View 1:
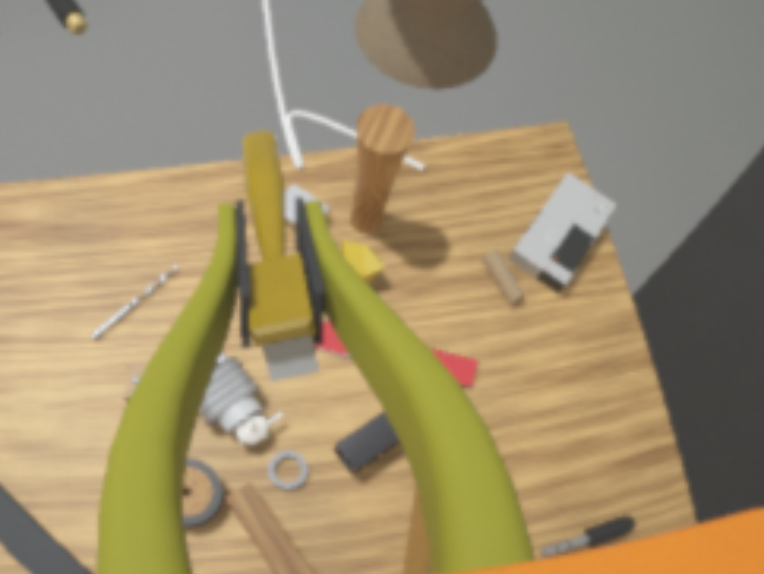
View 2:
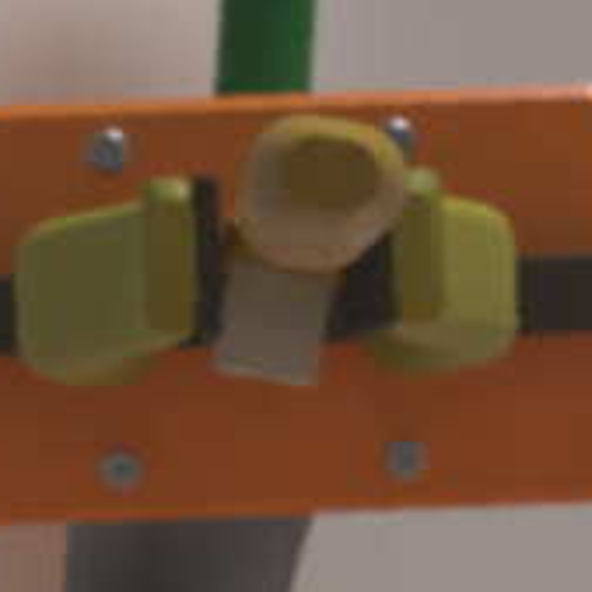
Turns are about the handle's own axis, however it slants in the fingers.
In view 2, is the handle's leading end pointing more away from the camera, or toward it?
Toward
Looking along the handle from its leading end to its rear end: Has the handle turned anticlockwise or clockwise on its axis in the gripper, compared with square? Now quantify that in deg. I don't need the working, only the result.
Clockwise, 12°
